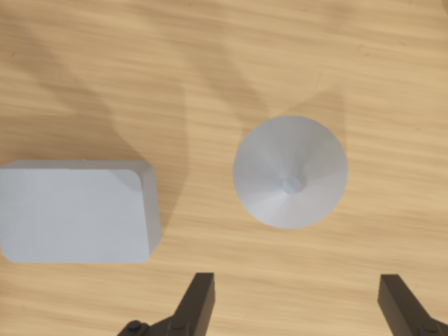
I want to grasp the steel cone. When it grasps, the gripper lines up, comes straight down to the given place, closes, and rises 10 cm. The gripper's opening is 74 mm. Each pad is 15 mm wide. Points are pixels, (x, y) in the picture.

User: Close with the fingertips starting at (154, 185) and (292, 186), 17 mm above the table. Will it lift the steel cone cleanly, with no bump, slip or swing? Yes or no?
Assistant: No
